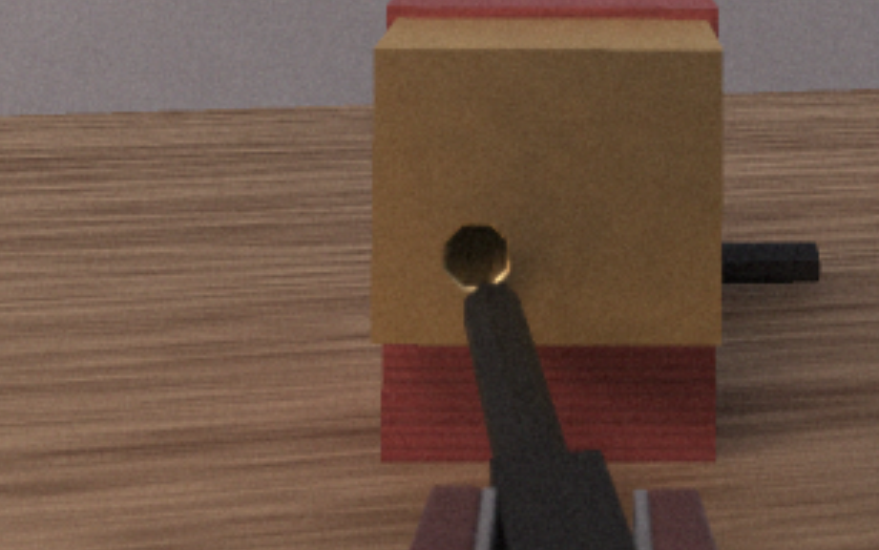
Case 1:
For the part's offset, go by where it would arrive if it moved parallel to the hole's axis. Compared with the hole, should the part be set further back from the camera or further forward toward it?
Further forward

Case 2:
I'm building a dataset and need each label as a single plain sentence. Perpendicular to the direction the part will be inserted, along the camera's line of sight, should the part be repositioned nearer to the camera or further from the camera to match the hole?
It should be repositioned nearer to the camera.

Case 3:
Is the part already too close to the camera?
No

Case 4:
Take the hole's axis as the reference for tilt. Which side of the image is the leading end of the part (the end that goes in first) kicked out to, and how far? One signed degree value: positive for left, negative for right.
10°

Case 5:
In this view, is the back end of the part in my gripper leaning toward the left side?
No

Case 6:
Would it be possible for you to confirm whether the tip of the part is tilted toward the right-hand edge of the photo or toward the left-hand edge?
It is tilted toward the left-hand edge.

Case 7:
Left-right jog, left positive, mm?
3.7 mm

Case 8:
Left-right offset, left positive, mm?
-3.7 mm

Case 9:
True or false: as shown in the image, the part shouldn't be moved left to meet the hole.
False
